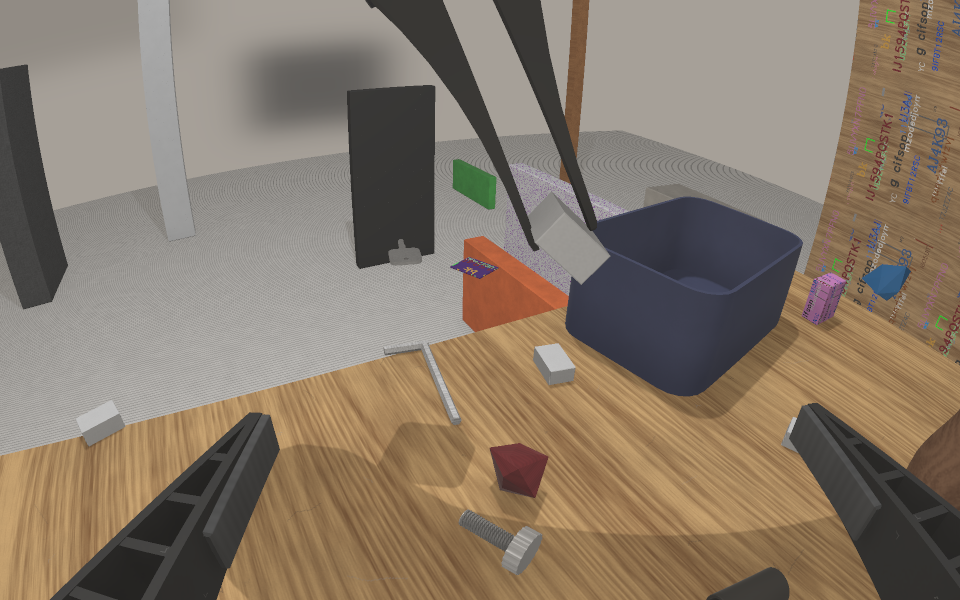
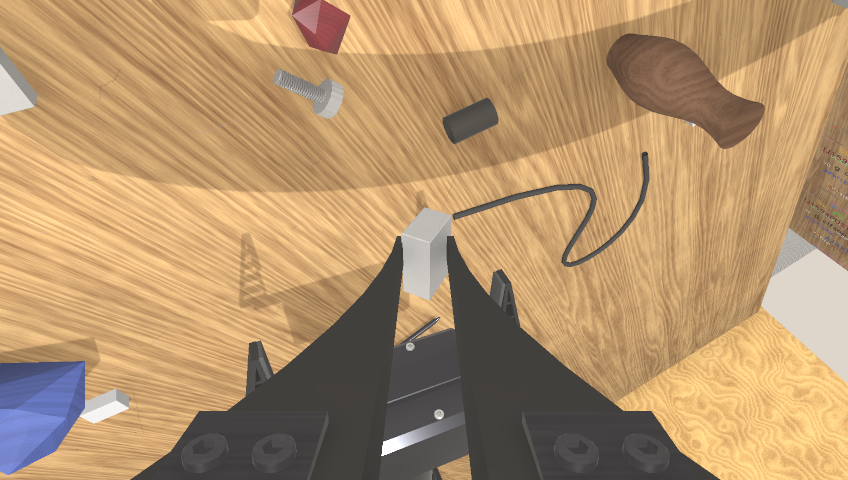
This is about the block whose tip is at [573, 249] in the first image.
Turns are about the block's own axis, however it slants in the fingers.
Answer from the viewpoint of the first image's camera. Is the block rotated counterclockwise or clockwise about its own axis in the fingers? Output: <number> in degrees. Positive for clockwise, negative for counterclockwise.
-27
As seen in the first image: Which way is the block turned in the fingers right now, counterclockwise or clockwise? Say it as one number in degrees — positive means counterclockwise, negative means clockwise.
27
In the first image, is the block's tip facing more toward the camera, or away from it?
toward
